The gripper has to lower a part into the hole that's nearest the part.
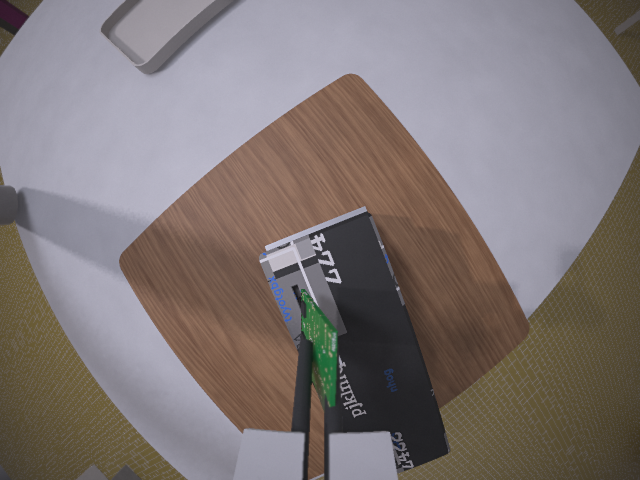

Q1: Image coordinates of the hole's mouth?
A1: (305, 311)
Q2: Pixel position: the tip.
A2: (302, 318)
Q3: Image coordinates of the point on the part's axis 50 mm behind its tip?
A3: (322, 359)
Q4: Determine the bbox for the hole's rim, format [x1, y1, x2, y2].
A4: [291, 284, 318, 337]
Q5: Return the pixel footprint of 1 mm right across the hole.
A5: 1.9
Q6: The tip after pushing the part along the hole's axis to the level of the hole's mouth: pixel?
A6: (305, 309)
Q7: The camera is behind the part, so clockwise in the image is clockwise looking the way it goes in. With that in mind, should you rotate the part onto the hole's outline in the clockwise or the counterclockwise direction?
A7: Rotate it in the counterclockwise direction.
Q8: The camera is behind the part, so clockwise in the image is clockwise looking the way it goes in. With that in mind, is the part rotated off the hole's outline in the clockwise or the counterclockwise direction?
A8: It's rotated off in the clockwise direction.
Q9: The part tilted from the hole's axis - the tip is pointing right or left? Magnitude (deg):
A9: Left, 11 deg
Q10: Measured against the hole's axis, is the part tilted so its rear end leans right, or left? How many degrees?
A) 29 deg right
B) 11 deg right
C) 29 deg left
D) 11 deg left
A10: B
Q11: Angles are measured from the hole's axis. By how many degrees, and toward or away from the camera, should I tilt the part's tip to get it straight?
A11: 5 degrees, toward the camera.
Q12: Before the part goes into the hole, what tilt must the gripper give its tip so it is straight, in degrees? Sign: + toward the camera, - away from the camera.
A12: +5°
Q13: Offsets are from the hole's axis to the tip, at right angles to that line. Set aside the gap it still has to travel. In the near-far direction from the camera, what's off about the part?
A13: It's too near the camera.
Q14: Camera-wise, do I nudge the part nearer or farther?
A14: farther
